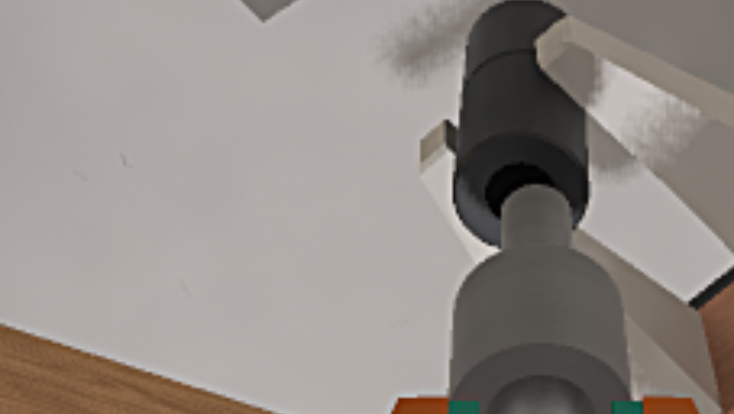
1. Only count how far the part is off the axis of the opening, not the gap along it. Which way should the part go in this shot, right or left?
It should go left.
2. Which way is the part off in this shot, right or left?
It's off to the right.
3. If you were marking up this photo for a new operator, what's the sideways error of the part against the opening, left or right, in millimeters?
Right, 1.6 mm
